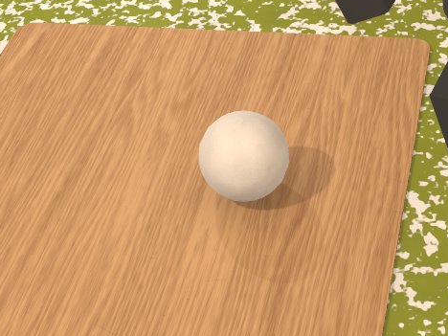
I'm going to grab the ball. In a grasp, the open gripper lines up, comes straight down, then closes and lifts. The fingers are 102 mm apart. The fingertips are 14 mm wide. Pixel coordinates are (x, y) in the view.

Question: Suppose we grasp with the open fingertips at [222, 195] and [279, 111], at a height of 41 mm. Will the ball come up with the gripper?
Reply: Yes.
